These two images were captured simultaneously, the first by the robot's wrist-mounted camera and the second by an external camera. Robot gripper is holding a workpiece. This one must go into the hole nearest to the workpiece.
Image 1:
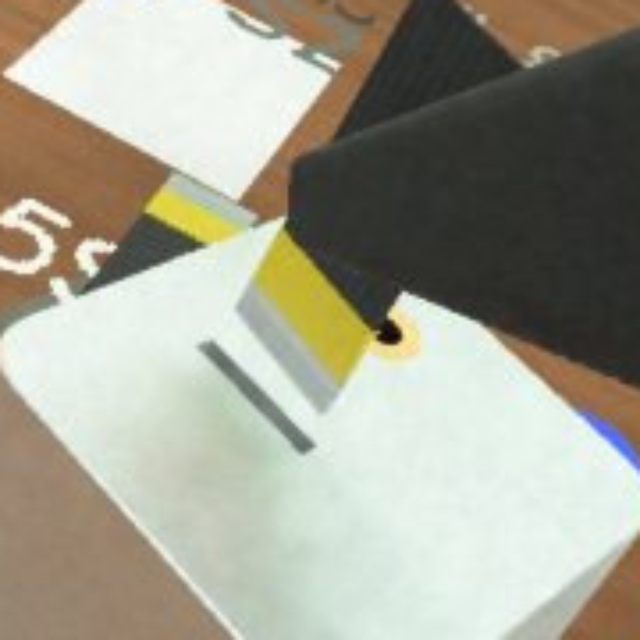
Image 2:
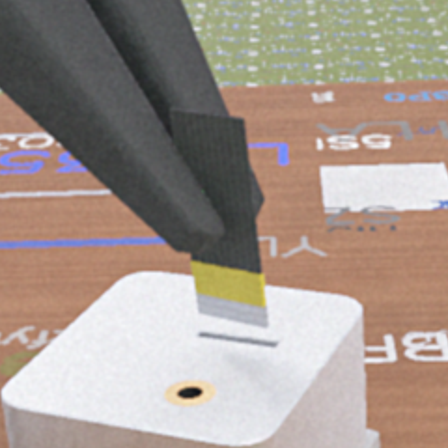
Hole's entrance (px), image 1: (257, 393)
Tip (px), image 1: (279, 360)
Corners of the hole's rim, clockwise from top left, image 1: (196, 343), (213, 336), (318, 444), (303, 452)
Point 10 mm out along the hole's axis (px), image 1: (298, 314)
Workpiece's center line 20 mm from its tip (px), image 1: (382, 189)
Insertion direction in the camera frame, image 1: [-0.36, 0.76, 0.55]
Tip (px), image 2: (233, 319)
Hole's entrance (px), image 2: (237, 338)
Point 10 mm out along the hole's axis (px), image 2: (233, 283)
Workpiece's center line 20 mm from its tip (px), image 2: (219, 211)
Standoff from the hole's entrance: 4 mm
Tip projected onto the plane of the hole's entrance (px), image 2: (235, 340)
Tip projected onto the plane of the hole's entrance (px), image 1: (263, 390)
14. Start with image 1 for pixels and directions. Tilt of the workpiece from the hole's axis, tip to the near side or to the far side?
Near side
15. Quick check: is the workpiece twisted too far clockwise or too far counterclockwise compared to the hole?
clockwise
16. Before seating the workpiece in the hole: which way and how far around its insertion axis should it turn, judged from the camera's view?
counterclockwise 8°
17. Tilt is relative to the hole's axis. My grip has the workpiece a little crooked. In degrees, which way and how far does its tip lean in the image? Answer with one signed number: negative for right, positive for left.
3°
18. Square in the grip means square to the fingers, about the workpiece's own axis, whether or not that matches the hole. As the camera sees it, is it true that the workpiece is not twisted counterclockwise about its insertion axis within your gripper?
No
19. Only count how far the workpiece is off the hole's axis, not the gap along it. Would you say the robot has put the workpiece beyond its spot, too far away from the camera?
Yes
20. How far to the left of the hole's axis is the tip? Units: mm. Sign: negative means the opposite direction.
0
